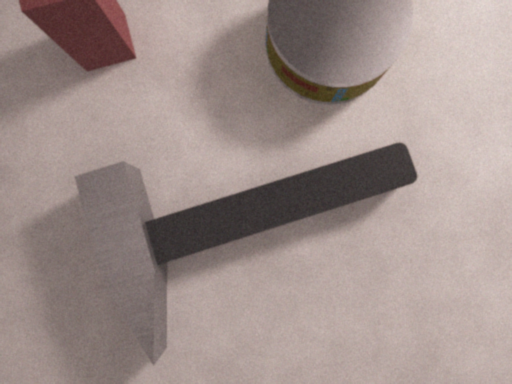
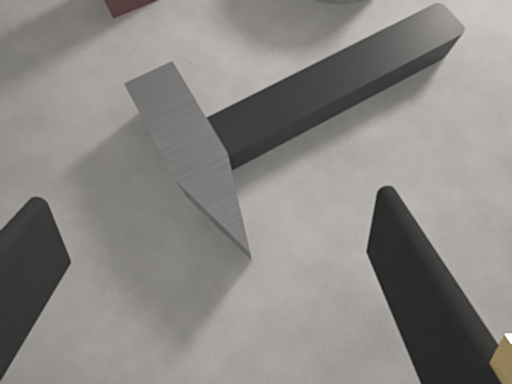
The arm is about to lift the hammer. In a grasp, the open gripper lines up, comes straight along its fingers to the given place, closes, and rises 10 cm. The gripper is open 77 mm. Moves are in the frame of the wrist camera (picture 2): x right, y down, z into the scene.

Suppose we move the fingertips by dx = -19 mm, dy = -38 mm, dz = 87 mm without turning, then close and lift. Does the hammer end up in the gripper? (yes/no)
no

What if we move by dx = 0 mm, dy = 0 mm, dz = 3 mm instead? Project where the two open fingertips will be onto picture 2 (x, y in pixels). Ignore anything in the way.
(66, 232) and (367, 222)

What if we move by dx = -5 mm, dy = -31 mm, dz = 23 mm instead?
(84, 124) and (331, 116)

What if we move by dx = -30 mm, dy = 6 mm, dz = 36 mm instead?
(31, 238) and (253, 231)

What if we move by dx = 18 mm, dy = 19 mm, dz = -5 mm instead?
(125, 317) and (453, 307)
